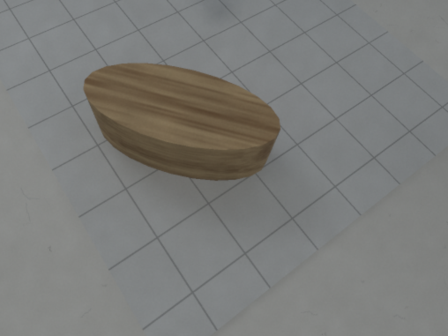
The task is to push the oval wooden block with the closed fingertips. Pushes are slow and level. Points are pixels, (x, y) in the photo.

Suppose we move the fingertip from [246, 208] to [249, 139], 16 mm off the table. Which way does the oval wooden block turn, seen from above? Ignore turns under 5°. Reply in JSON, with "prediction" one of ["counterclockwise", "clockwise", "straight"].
{"prediction": "counterclockwise"}

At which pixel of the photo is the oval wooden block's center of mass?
[181, 123]

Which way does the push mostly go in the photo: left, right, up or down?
up
